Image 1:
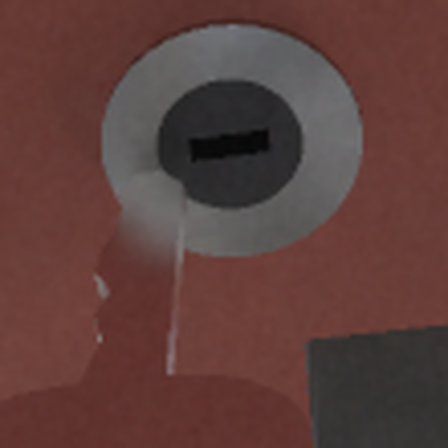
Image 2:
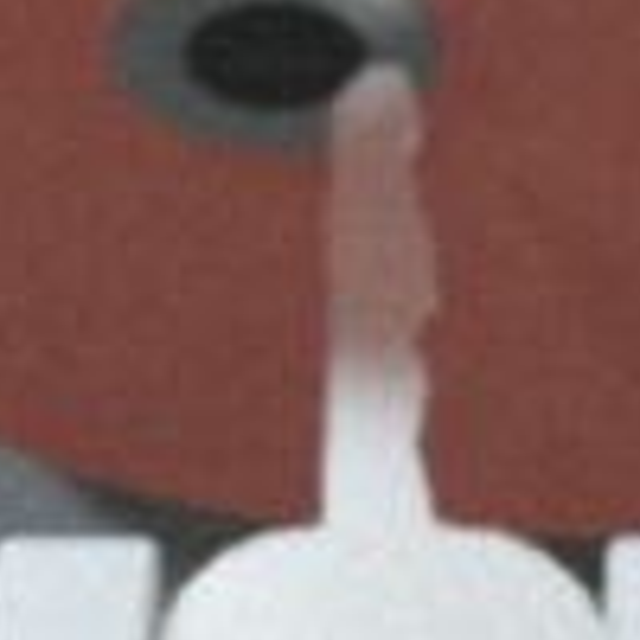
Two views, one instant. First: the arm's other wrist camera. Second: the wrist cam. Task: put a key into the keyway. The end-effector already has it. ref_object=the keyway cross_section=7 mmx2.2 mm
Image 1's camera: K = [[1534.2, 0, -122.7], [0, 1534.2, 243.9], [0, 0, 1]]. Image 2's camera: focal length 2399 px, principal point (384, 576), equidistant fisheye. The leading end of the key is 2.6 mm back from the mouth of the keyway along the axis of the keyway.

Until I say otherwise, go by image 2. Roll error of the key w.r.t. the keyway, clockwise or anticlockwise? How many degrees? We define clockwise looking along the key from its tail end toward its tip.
Anticlockwise, 1 degree
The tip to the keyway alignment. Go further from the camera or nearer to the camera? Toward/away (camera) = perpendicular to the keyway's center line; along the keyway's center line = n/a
Further
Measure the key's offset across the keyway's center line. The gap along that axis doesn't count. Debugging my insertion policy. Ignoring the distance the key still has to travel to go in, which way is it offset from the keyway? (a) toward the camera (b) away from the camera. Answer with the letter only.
a
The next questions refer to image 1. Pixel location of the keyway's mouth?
(229, 145)
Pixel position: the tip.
(148, 183)
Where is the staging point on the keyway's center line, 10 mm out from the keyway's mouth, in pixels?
(227, 196)
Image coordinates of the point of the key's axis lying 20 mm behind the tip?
(133, 297)
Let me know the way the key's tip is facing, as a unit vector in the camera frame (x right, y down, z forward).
[0.21, -0.48, 0.85]
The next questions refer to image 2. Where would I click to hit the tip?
(383, 76)
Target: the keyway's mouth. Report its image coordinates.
(276, 57)
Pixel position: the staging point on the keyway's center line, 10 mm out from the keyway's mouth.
(272, 180)
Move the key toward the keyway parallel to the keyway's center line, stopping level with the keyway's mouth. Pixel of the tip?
(383, 45)
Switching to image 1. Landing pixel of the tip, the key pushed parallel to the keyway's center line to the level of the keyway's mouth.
(150, 170)
